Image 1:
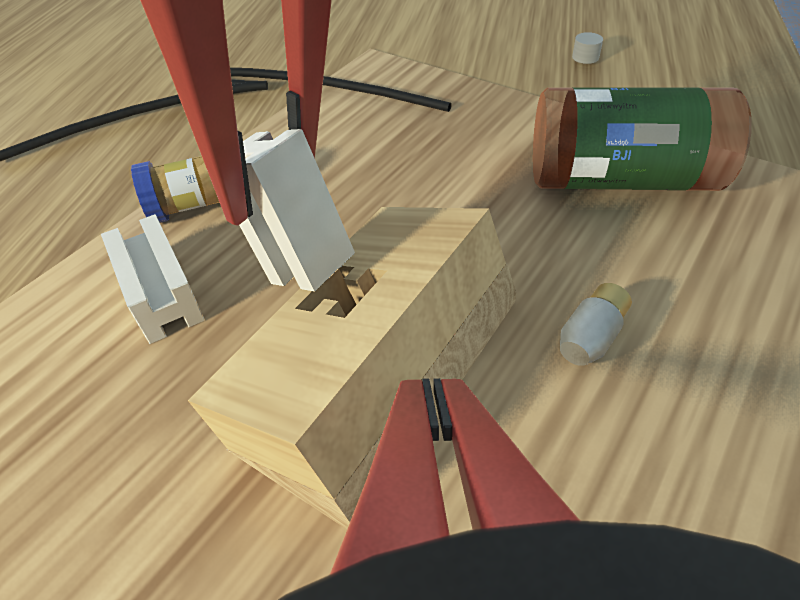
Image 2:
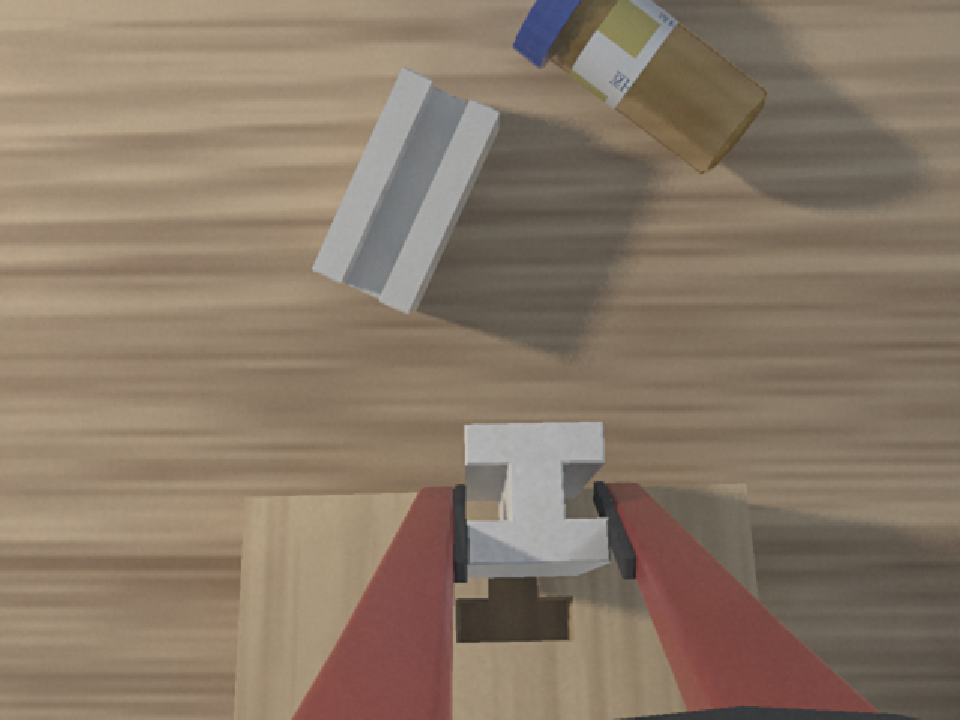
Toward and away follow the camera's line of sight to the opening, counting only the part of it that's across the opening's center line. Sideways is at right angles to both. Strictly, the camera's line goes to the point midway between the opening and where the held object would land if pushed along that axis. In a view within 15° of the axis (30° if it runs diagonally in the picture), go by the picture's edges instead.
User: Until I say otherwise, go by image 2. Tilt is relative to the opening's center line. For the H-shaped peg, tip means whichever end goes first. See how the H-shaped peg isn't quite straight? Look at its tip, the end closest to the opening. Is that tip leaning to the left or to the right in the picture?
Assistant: Left
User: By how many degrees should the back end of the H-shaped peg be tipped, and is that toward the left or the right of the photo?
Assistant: 2°, toward the left.
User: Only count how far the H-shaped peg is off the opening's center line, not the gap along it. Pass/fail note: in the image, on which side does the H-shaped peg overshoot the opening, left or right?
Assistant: Right
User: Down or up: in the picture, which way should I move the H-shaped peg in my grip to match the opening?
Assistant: down
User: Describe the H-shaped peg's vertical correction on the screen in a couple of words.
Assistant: Move it down
